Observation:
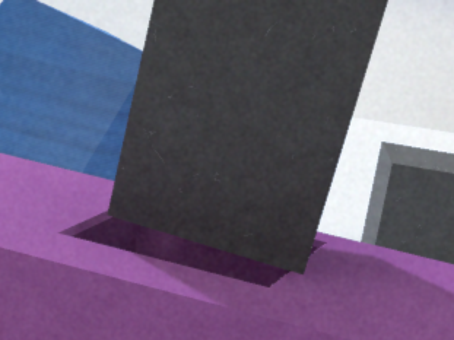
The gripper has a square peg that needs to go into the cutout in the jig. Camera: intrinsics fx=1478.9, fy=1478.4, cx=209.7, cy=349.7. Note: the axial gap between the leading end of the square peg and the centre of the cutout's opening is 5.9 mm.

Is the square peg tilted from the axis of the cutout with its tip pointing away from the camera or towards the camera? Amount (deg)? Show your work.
If it were straight, the square peg would be seen about 77° from end-on
It's seen about 63° from end-on
Its back end leans 77 - 63 = 14° towards the camera, so its tip points away from the camera
Answer: away, 14 degrees
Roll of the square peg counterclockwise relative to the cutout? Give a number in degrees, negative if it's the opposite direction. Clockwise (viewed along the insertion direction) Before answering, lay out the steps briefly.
Across its tip, its midline runs from (131, 173) to (317, 230)
Matched to the cutout, that would run from (137, 167) to (313, 237)
So it's rolled about 10° counterclockwise
Answer: 10
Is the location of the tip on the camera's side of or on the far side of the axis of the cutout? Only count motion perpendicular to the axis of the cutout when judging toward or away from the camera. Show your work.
Tip at (224, 201), cutout at (198, 237)
Gap along the axis ≈ 5.9 mm
Pushed straight in, it lands at (218, 235)
Its miss has a component of 6.2 px away from the camera
Scale that way ≈ 1.49 px/mm
Offset = 6.2 / 1.49 = 4.2 mm
Answer: far side
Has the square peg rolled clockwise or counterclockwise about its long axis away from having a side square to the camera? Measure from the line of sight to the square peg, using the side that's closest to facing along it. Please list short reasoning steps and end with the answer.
Across its tip, its midline runs from (131, 173) to (317, 230)
Square to the camera, that would run from (130, 176) to (318, 226)
So it's rolled about 4° clockwise
Answer: clockwise
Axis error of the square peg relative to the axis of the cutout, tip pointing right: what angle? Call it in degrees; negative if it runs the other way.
-4
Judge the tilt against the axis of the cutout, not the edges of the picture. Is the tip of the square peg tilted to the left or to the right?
The tip is tilted to the left.
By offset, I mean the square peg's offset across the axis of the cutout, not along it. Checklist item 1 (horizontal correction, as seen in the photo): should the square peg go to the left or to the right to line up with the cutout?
Left
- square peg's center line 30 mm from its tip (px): (267, 38)
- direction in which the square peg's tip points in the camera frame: [-0.22, 0.81, 0.54]
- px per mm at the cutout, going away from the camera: 1.5
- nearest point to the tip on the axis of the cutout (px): (204, 204)
